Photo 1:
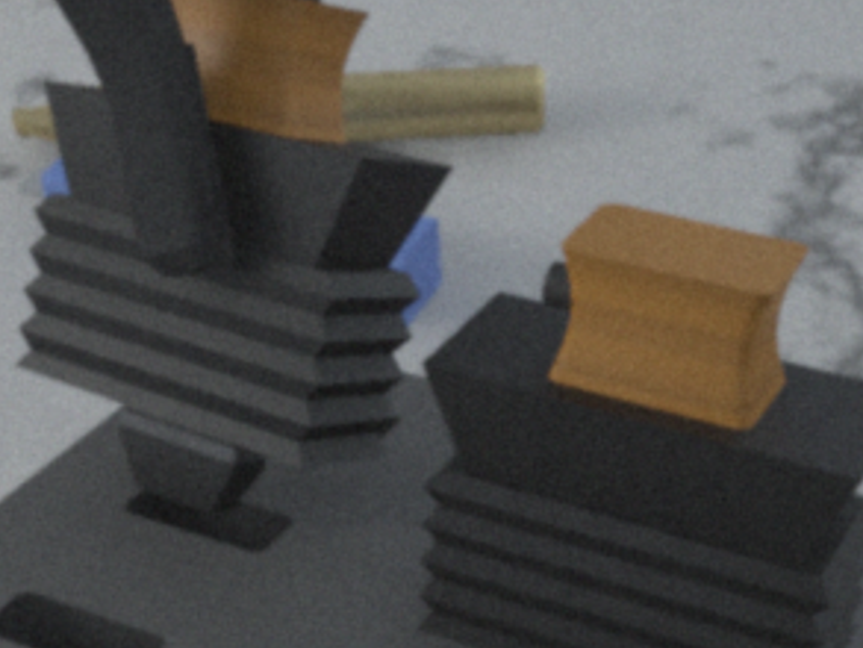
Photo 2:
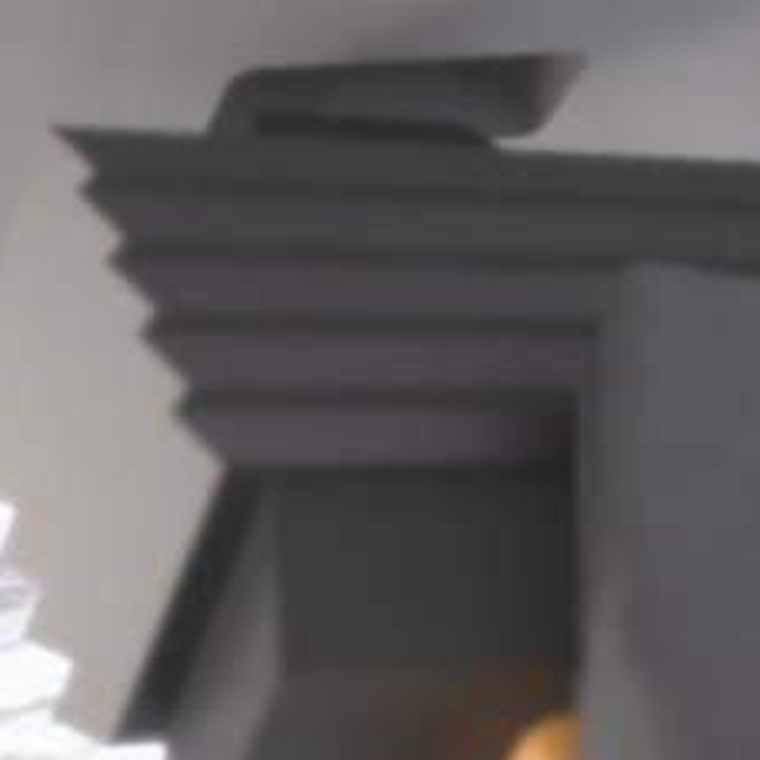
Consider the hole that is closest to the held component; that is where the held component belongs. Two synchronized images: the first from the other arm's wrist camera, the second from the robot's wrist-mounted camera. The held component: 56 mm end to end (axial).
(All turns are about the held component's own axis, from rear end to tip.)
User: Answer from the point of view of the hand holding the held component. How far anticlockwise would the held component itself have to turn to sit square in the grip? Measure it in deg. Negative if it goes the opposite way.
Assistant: 8
